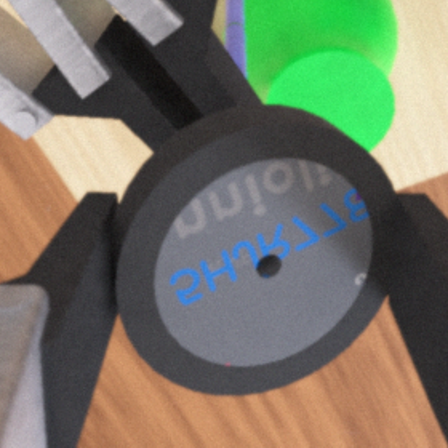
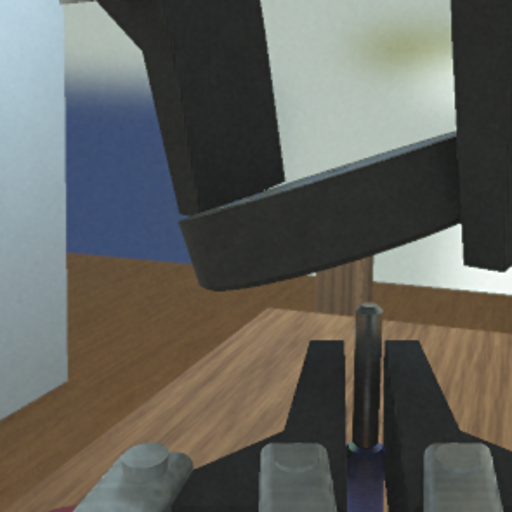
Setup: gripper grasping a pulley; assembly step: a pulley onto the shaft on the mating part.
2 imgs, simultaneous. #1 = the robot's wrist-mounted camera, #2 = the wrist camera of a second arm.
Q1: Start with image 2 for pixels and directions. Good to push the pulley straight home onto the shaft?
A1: Not yet. Swing the pulley's rear end 19° to the right and 4° nearer to the camera, pivoting on its leading end. Move the pulley 2 mm to the right and 1 mm nearer to the camera. Then push it straight on.

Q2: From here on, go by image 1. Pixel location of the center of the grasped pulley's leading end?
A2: (248, 235)

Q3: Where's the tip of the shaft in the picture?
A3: (235, 199)

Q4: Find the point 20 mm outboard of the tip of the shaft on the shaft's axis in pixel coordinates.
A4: (235, 275)

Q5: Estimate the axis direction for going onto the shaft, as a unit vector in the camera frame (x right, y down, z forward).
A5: [0.00, -0.41, 0.91]

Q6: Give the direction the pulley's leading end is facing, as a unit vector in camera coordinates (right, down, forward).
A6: [-0.30, -0.26, 0.92]

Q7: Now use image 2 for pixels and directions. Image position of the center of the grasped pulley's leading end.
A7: (359, 234)

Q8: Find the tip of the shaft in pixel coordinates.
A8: (369, 304)

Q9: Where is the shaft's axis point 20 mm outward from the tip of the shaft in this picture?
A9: (373, 168)

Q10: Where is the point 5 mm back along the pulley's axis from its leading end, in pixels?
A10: (348, 202)

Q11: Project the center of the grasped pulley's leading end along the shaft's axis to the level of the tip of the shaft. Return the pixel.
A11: (357, 302)

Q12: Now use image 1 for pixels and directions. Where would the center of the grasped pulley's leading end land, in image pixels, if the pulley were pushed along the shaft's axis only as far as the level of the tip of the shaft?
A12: (247, 199)

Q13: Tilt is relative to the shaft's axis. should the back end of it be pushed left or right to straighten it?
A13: left

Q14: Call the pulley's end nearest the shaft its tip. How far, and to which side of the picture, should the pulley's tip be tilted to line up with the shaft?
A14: 18° to the right

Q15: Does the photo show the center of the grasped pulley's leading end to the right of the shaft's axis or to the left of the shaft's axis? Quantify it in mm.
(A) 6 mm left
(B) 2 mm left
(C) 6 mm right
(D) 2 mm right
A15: D

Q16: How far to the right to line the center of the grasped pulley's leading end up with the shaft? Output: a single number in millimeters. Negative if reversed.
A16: -2
